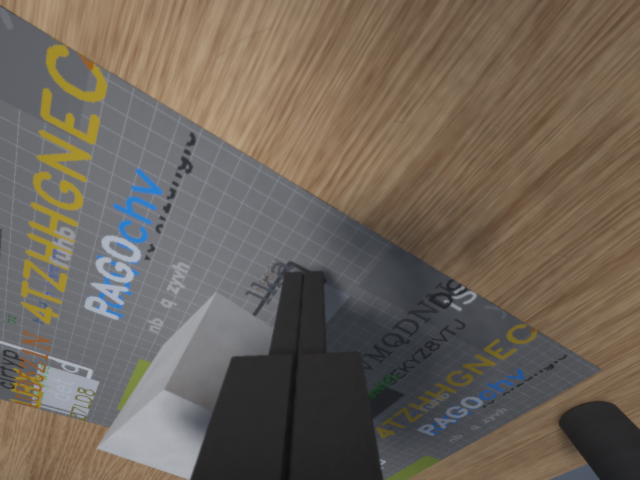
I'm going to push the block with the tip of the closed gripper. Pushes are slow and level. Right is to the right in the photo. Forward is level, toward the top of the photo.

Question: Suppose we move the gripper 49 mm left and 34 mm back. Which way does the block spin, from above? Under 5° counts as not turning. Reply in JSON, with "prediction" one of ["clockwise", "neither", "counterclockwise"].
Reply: {"prediction": "counterclockwise"}
